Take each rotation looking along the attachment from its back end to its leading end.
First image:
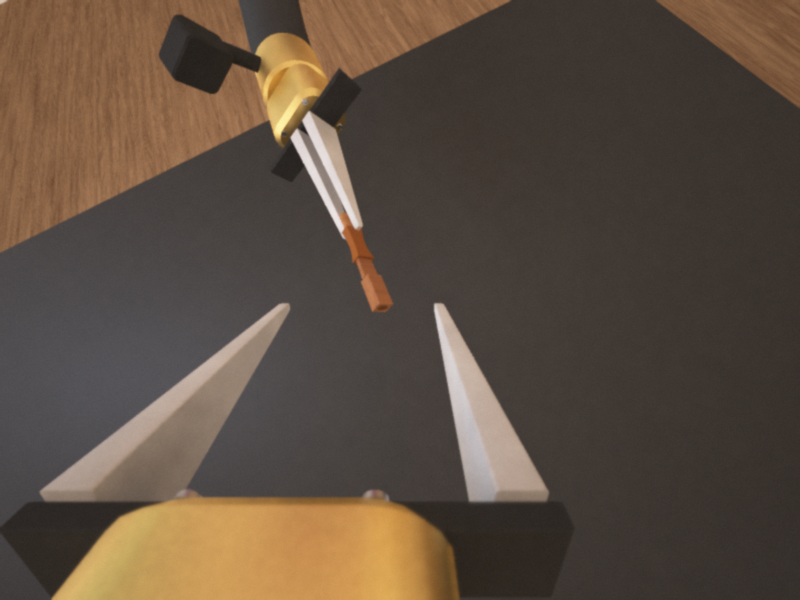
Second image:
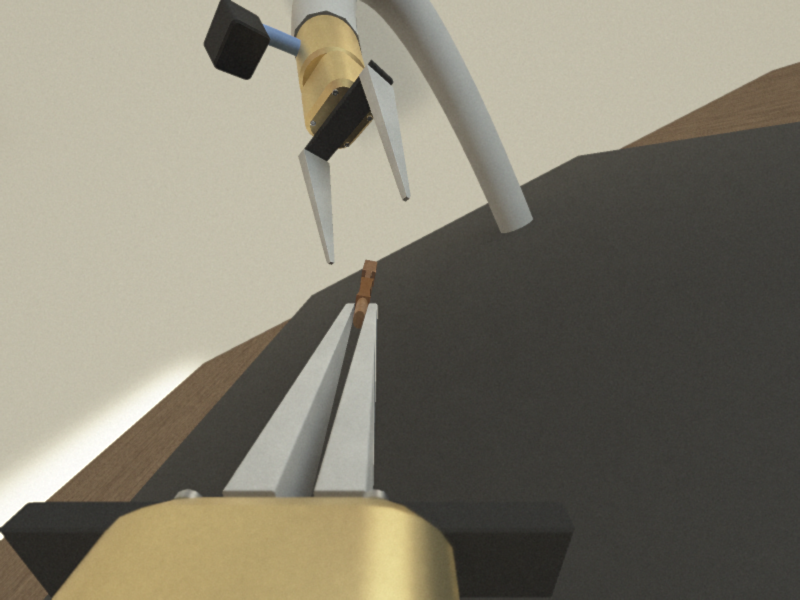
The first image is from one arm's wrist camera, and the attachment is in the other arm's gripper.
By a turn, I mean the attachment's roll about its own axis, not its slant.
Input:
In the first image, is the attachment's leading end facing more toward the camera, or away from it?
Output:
toward
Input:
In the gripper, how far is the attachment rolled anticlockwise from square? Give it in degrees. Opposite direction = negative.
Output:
-11
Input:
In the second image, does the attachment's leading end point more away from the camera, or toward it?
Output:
away
